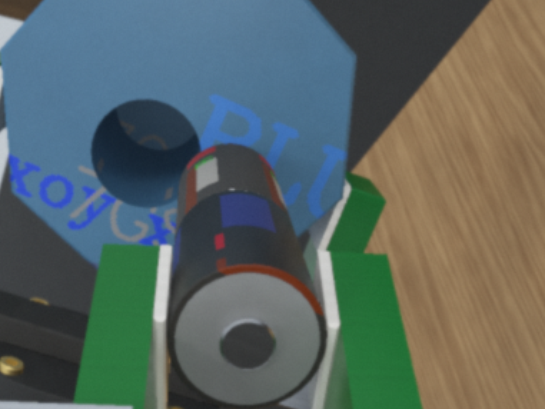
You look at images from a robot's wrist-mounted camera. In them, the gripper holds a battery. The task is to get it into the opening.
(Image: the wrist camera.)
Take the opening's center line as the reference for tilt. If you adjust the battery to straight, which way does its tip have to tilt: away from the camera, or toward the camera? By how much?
Toward the camera, 2 degrees
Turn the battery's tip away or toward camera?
toward
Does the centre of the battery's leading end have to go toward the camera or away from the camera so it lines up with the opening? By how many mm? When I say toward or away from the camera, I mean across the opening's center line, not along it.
5.1 mm toward
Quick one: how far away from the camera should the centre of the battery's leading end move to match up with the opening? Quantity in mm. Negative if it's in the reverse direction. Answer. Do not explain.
-5.1
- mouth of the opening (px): [146, 155]
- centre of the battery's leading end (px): [228, 192]
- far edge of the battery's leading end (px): [222, 239]
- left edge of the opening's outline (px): [91, 148]
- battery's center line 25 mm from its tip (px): [233, 233]
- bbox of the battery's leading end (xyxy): [178, 142, 277, 239]
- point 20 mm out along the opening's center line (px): [136, 186]
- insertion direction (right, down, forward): [0.02, -0.43, 0.90]
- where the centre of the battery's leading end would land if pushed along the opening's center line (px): [228, 191]
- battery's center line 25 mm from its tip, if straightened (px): [230, 239]
